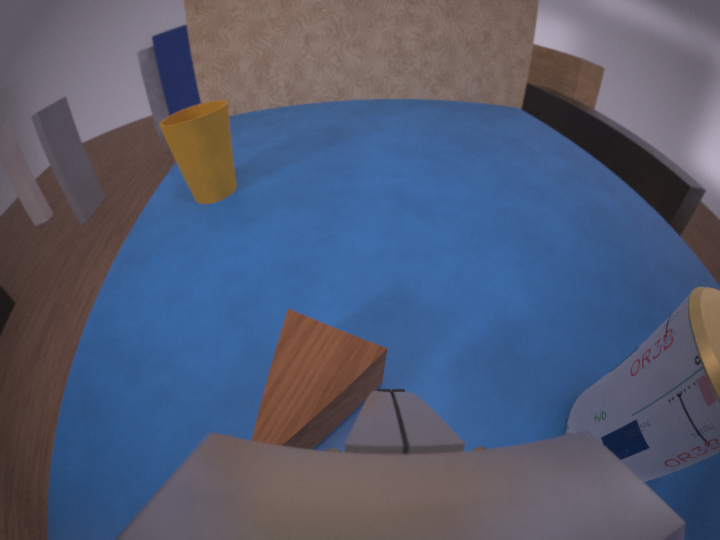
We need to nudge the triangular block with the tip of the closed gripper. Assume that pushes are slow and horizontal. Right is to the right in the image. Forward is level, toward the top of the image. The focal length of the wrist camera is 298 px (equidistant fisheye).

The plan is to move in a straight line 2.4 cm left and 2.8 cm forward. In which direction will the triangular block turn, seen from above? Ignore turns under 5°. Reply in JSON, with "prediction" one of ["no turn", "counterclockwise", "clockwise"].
{"prediction": "counterclockwise"}
